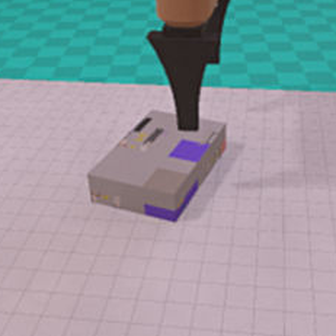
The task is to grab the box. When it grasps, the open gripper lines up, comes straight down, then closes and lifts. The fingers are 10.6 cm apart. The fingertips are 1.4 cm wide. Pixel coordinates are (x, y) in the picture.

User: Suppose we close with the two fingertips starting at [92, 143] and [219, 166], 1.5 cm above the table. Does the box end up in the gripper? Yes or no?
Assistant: Yes
